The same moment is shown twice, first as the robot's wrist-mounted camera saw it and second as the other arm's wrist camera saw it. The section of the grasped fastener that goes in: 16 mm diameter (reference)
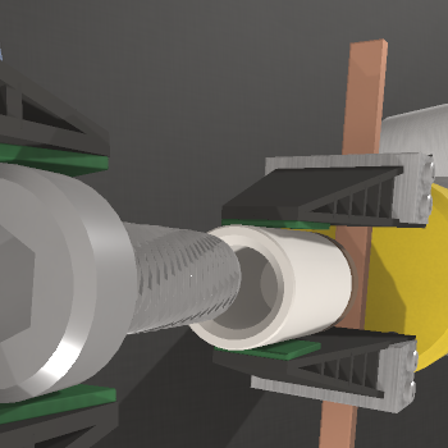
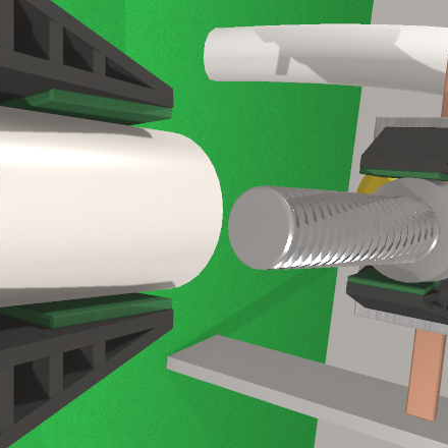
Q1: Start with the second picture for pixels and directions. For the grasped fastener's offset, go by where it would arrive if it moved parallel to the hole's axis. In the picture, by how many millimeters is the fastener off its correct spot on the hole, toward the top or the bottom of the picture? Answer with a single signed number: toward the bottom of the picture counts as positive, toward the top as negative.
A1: +2.9 mm
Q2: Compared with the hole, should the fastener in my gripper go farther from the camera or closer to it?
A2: It should go farther from the camera.
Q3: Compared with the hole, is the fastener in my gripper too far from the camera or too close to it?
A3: It's too close to the camera.
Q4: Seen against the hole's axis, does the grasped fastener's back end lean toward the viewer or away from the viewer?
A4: toward
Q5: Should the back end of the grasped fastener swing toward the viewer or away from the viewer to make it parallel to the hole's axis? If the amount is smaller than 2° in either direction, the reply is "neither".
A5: away
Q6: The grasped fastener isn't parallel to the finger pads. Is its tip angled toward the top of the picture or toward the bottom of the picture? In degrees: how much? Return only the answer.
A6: 0°
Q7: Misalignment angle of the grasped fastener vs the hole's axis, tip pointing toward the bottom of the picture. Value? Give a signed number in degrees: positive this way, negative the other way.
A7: -1
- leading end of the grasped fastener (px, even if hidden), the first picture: x=198, y=276
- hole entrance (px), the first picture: x=231, y=287
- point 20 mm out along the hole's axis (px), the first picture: x=185, y=290
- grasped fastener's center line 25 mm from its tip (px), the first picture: x=137, y=278
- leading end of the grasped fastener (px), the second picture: x=256, y=227
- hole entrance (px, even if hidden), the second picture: x=162, y=210
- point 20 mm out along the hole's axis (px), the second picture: x=237, y=212
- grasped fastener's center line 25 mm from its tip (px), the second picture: x=338, y=228
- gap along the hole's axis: 21.6 mm
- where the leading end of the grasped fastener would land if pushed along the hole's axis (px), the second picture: x=176, y=228
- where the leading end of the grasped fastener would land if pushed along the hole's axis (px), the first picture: x=248, y=274
